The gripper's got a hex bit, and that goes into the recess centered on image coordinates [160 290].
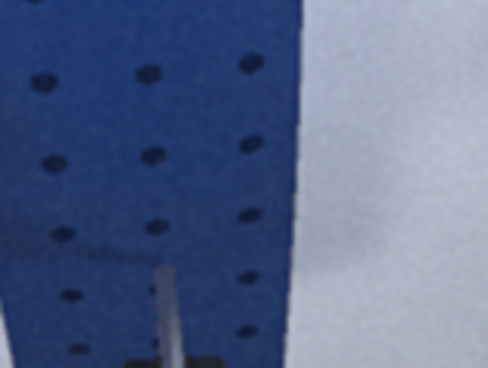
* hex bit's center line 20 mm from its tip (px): (170, 352)

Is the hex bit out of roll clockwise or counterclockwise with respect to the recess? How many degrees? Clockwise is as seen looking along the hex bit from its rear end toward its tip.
Unclear from this view: probably between 35° clockwise and 20° counterclockwise. A closer look or another angle would help.
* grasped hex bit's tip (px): (164, 270)
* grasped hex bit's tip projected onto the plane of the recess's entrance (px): (163, 262)
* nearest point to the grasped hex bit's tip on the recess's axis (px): (162, 298)

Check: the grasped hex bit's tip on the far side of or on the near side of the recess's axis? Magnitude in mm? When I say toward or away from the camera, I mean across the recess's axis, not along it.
near side, 7.7 mm

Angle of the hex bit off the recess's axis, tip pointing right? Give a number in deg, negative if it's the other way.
3

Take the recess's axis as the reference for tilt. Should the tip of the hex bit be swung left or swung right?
It should be swung left.
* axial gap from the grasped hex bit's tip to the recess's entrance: 2.2 mm
